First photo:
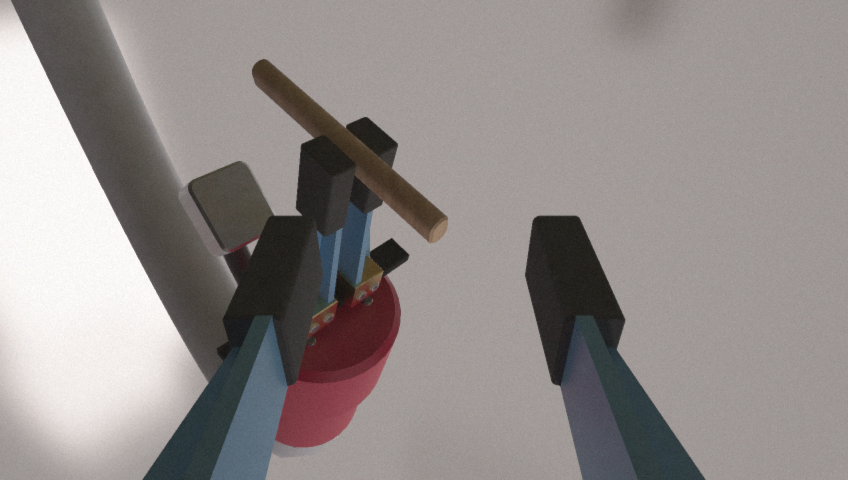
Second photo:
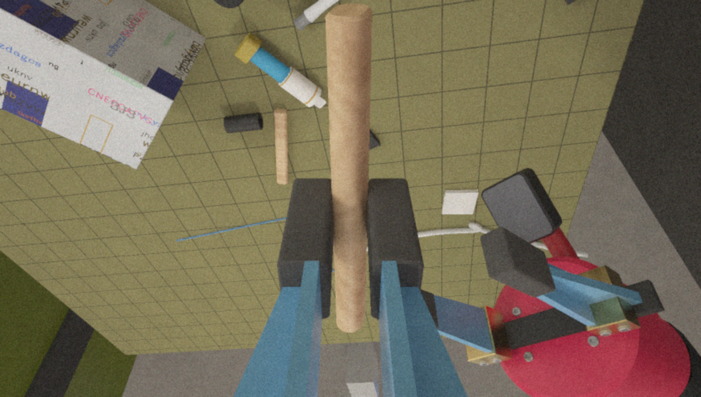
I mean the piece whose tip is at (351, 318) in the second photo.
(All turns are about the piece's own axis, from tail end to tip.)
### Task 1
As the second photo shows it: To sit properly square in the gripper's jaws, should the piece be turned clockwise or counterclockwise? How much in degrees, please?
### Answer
Counterclockwise, 14.4°
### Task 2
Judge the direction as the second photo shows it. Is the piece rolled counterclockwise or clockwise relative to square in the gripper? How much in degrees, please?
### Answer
Clockwise, 14.4°
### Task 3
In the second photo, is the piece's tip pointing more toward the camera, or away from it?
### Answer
Away
